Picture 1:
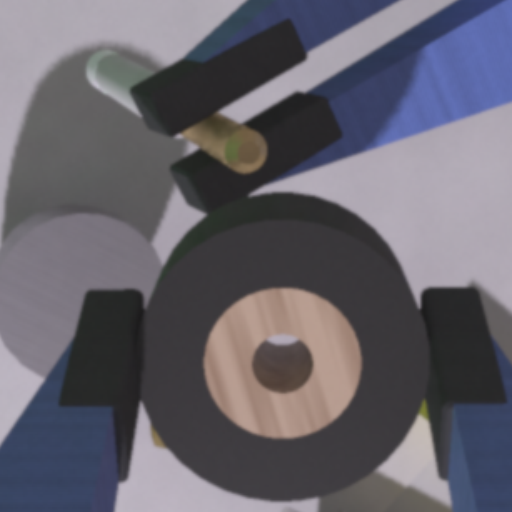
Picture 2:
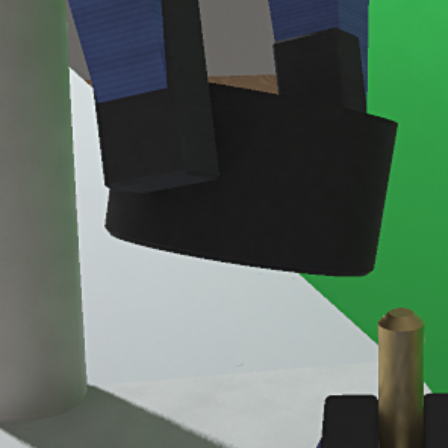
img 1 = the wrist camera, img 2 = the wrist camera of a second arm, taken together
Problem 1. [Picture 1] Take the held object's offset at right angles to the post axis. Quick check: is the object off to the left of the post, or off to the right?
It's off to the right.
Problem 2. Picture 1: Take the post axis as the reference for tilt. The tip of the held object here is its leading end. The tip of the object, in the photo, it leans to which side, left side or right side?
right
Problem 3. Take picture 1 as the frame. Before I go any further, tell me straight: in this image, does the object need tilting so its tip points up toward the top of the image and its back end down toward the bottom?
Yes
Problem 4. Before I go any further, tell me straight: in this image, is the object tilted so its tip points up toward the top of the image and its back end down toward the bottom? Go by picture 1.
No
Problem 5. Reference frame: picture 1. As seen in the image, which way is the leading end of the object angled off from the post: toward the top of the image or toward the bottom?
bottom
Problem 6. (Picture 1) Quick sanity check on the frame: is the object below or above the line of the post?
Below
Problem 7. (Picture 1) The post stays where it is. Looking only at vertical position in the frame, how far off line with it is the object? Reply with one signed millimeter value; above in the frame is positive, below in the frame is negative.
-22 mm
